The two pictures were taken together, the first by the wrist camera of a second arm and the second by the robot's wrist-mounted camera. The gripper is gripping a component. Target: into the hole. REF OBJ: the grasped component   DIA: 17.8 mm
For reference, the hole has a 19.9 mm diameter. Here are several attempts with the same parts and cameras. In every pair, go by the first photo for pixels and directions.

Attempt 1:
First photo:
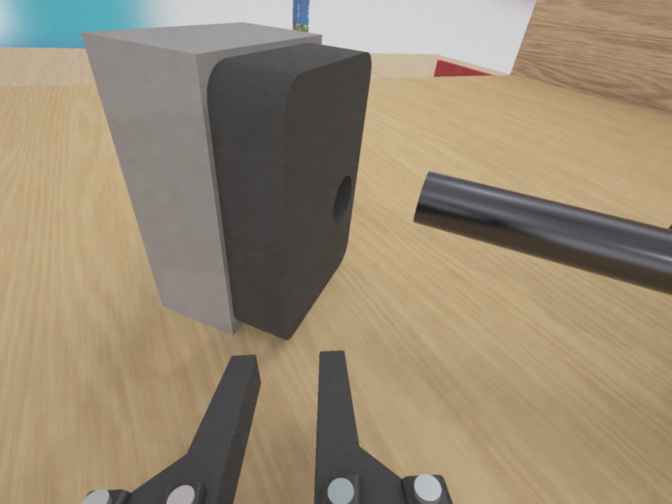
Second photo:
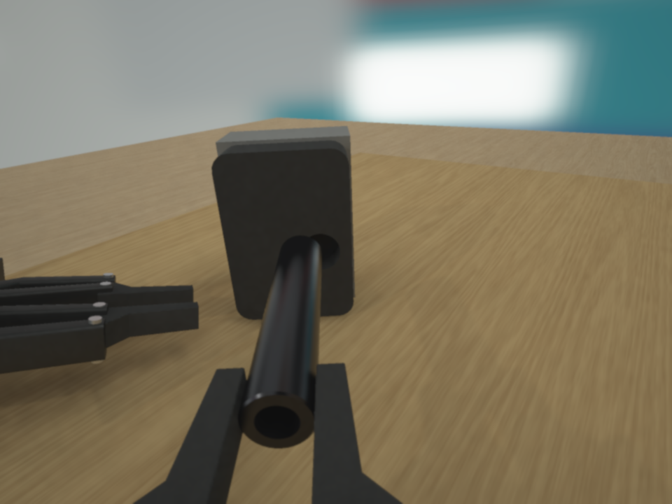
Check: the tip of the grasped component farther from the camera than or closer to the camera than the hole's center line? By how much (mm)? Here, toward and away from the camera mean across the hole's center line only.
12.3 mm closer
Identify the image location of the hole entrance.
x=342, y=200

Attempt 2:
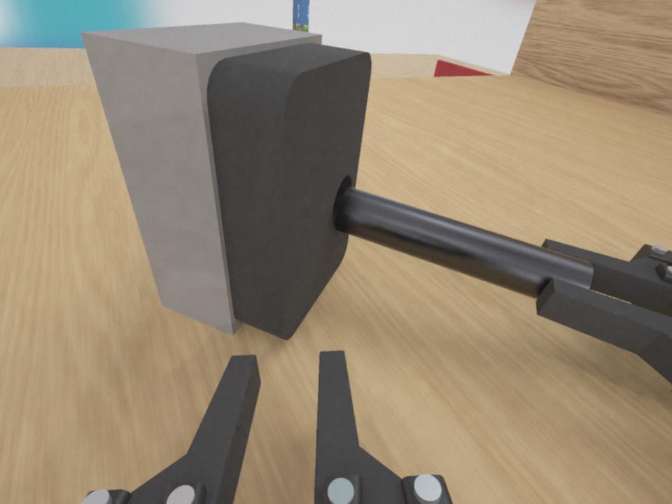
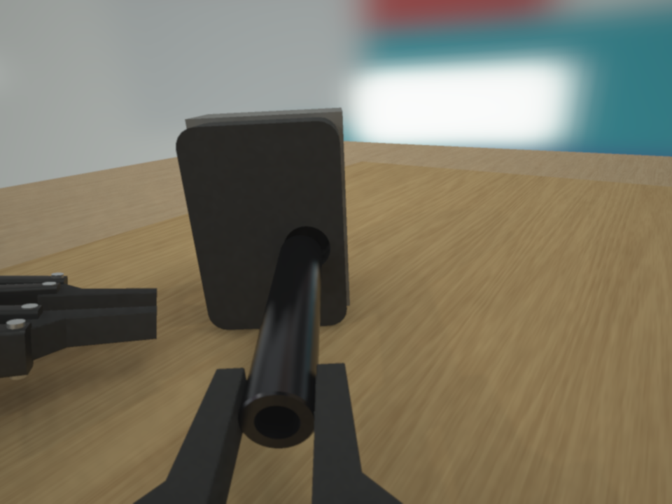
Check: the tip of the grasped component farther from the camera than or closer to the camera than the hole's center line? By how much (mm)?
1.2 mm closer
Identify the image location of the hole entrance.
x=342, y=200

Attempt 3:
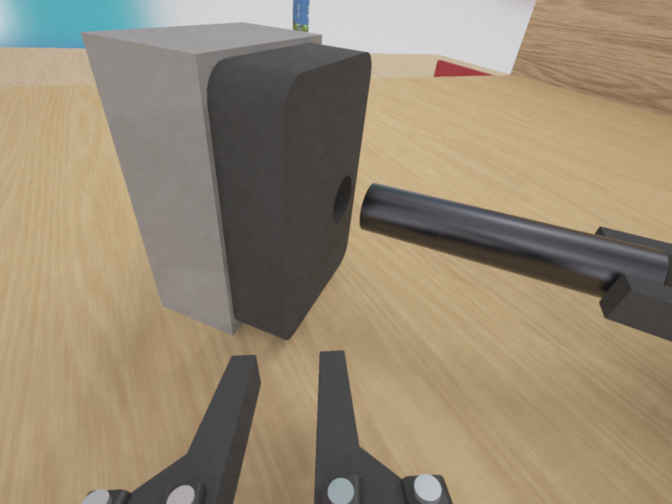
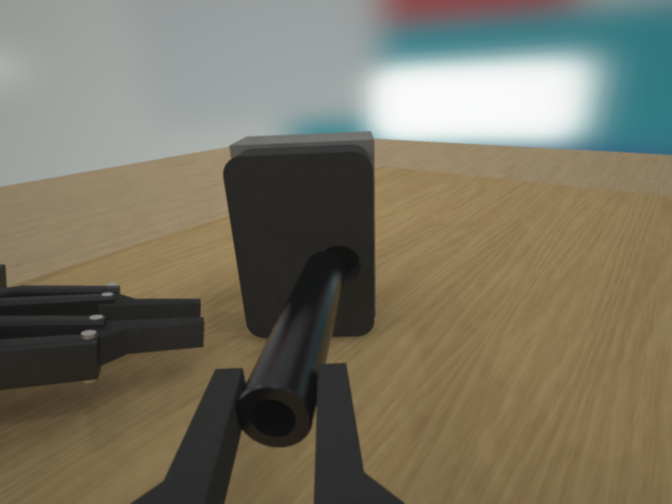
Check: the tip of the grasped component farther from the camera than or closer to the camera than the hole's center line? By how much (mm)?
6.5 mm closer
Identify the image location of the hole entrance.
x=342, y=200
